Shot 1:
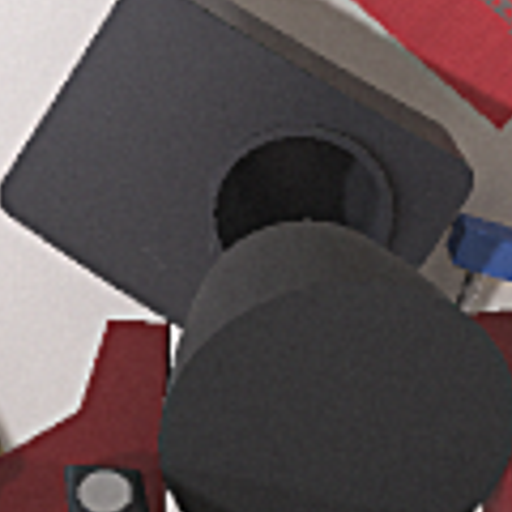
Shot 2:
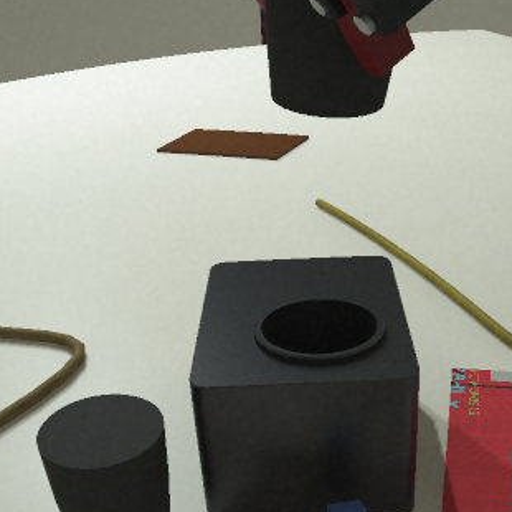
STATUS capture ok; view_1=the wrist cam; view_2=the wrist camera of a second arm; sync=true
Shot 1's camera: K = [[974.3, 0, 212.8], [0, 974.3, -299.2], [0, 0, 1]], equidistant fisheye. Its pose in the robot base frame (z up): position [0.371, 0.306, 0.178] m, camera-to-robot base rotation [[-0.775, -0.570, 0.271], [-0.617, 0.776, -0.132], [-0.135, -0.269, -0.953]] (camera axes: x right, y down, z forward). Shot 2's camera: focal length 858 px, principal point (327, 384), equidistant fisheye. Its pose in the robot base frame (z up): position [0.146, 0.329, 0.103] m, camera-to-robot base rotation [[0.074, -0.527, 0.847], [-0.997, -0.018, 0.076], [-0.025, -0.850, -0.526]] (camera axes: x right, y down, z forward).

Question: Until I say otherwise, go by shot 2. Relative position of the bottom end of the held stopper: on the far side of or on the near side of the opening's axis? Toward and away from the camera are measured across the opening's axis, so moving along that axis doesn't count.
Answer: Near side
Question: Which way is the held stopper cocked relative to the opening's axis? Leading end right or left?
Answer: Left
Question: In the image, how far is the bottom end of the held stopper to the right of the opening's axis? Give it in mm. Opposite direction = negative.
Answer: +3.7
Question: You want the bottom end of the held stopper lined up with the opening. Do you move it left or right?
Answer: Left
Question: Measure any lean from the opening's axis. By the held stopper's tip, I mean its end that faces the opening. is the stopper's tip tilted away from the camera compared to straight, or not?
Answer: yes
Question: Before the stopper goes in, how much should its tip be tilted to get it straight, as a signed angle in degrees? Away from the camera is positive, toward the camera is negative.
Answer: -7°
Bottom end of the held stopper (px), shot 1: (302, 319)
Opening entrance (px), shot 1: (298, 216)
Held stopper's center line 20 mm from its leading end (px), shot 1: (322, 380)
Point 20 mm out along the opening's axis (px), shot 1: (292, 245)
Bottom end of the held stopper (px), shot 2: (327, 97)
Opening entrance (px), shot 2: (319, 325)
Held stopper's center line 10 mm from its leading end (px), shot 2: (330, 58)
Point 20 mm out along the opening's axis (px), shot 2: (317, 256)
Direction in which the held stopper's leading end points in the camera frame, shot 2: [-0.07, 0.78, 0.62]
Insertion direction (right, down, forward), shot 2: [0.03, 0.85, 0.53]
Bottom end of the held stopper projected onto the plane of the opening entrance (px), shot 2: (333, 328)
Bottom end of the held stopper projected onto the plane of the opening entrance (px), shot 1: (318, 205)
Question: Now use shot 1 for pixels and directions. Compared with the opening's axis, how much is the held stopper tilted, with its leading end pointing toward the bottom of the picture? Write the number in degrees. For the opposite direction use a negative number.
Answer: 0
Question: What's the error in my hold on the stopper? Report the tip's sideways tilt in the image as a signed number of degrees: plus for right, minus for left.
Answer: -9°
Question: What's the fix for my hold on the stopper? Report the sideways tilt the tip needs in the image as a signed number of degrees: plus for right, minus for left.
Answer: 9°
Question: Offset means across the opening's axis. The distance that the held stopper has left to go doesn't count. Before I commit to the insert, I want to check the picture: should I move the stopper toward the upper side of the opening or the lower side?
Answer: Move it toward the lower side in the picture.
